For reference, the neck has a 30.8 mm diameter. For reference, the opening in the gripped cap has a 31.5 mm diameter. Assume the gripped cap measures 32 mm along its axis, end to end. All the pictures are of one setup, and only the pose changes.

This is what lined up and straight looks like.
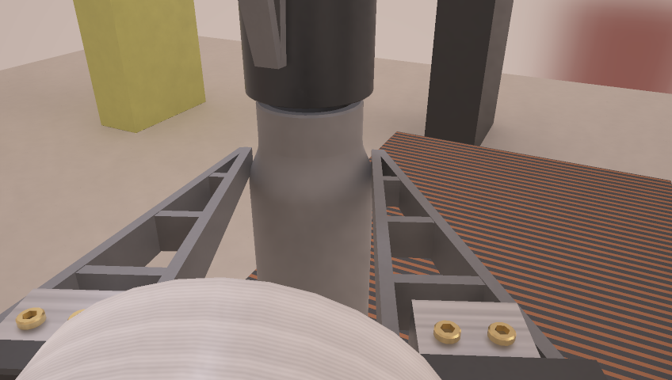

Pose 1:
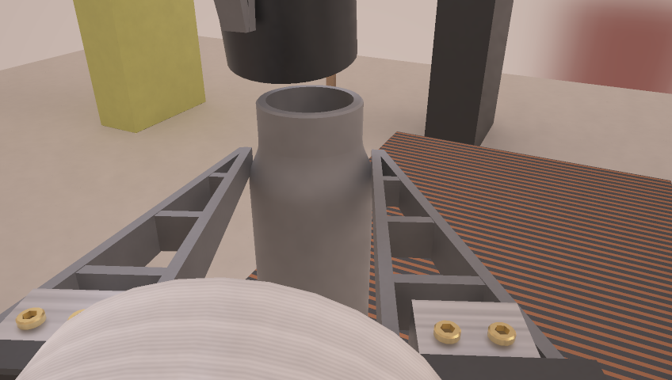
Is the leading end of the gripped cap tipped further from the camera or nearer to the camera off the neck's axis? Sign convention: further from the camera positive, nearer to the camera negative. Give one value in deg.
+10

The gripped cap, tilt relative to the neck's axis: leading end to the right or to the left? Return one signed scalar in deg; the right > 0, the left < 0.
+3

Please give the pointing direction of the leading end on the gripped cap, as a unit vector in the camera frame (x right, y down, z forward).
[0.05, 0.79, 0.61]

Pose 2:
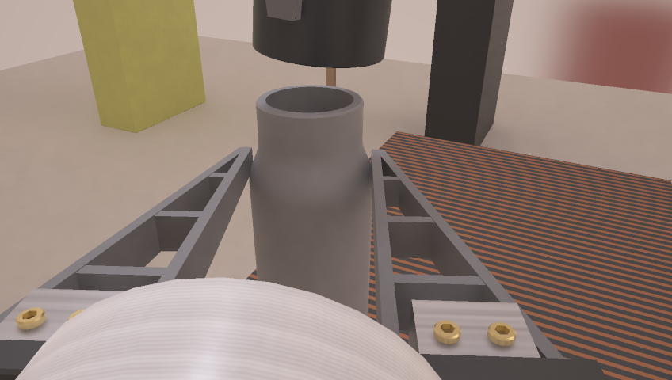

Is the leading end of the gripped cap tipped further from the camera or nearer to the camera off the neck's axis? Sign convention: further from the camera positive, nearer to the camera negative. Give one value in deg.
+1

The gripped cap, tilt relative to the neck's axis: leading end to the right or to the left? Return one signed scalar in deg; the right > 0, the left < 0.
-5

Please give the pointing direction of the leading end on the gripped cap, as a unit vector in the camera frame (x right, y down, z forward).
[-0.09, 0.88, 0.47]

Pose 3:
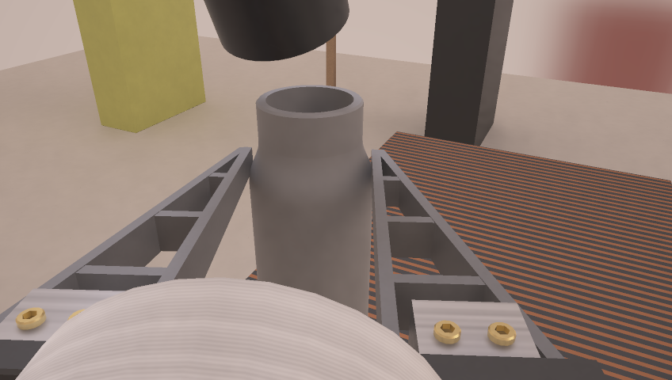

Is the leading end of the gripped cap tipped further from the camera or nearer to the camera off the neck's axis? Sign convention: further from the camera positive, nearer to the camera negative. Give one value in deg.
+22

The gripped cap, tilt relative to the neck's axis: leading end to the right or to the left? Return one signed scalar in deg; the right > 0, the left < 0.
+12

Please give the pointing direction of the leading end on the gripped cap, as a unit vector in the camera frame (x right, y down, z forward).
[0.18, 0.64, 0.75]

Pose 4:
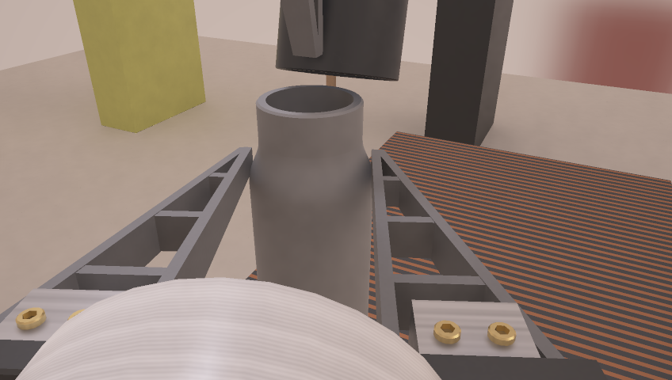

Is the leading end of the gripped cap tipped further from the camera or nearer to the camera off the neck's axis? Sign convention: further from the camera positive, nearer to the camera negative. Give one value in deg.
-15

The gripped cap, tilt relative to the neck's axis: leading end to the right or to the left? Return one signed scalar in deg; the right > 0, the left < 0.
-6

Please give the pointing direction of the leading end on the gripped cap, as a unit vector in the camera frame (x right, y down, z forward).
[-0.10, 0.98, 0.20]

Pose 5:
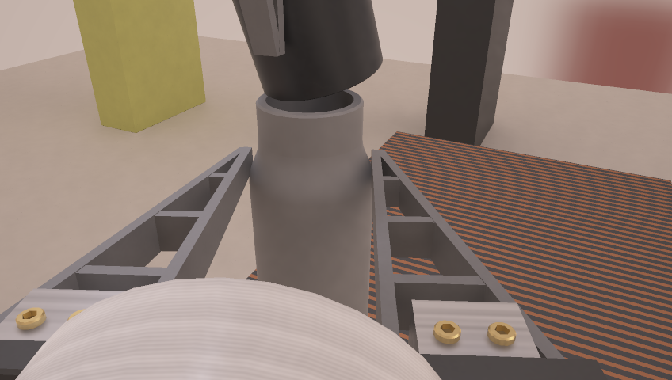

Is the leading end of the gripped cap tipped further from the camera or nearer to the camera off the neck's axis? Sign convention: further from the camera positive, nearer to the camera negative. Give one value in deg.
+7

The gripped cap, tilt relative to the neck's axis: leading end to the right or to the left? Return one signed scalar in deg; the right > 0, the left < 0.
+14

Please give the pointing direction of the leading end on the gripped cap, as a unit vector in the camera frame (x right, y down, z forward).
[0.24, 0.80, 0.55]

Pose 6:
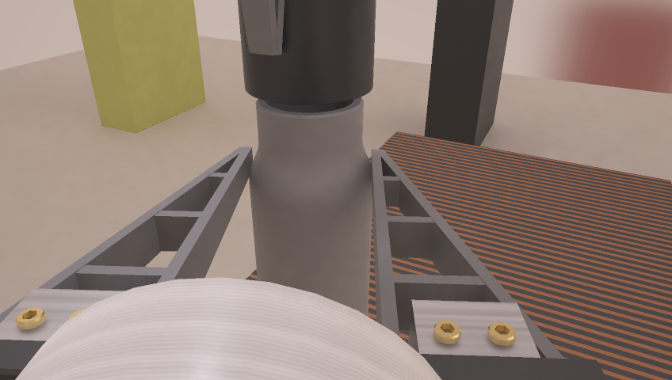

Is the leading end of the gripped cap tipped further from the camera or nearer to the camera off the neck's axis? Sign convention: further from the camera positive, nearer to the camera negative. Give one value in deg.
0

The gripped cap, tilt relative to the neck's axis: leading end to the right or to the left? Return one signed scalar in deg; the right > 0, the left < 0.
0

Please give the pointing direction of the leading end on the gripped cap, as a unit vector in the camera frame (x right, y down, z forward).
[0.00, 0.89, 0.45]

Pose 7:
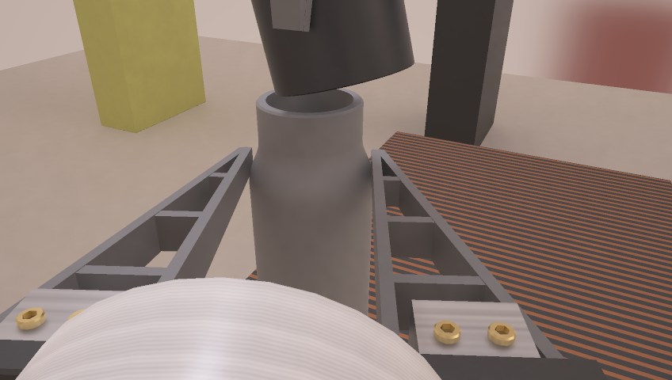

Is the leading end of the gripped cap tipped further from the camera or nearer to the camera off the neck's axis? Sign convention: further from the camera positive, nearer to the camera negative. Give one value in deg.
-9

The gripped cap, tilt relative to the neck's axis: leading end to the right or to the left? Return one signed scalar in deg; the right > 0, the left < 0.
+13

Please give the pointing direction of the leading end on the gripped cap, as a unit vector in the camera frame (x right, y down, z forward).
[0.22, 0.92, 0.31]
